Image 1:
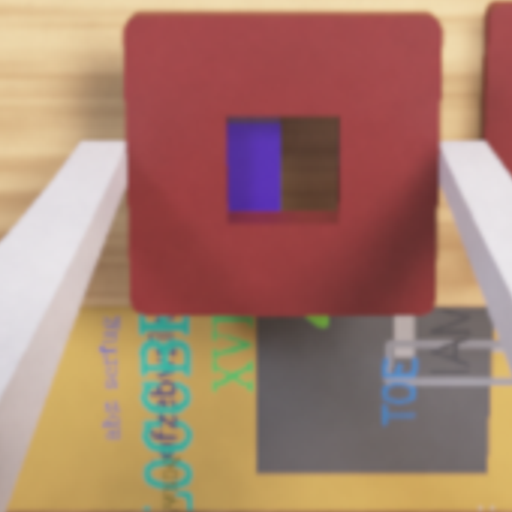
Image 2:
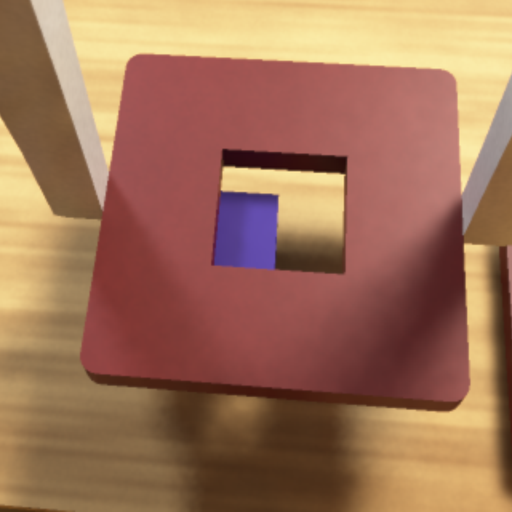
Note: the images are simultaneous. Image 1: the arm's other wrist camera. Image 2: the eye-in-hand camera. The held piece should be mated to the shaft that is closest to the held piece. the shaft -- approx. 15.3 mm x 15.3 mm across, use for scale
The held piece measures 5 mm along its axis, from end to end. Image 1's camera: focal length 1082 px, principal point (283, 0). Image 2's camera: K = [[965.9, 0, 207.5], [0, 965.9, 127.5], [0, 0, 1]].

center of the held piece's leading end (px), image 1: (283, 158)
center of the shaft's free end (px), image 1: (228, 172)
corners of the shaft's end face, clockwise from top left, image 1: (176, 122), (280, 122), (280, 220), (178, 220)
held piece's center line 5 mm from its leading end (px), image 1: (283, 170)
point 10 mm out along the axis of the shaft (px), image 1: (225, 196)
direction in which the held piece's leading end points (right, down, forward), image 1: [0.00, -0.19, 0.98]
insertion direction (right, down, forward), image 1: [0.00, -0.19, 0.98]
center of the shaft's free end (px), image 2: (217, 243)
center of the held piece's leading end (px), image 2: (280, 225)
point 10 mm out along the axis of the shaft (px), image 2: (214, 210)
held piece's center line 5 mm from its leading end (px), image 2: (281, 209)
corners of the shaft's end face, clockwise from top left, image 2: (165, 187), (278, 194), (272, 303), (152, 294)
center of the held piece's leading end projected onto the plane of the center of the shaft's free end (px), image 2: (280, 229)
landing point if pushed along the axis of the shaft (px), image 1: (283, 155)
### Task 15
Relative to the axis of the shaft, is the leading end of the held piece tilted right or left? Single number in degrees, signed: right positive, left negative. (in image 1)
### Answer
0
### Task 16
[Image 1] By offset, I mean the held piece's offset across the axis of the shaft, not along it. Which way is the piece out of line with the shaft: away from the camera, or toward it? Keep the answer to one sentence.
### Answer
It is out of line toward the camera.
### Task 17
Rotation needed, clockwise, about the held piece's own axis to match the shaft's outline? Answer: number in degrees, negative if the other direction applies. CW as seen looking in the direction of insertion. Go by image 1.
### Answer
0
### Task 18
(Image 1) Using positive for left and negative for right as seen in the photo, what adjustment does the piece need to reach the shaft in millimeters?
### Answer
+7.9 mm
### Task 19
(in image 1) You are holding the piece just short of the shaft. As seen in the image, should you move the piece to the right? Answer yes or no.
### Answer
No
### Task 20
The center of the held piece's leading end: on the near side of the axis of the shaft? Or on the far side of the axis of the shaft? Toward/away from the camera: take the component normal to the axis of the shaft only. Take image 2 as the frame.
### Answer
far side
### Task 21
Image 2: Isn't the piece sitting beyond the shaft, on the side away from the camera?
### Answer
Yes
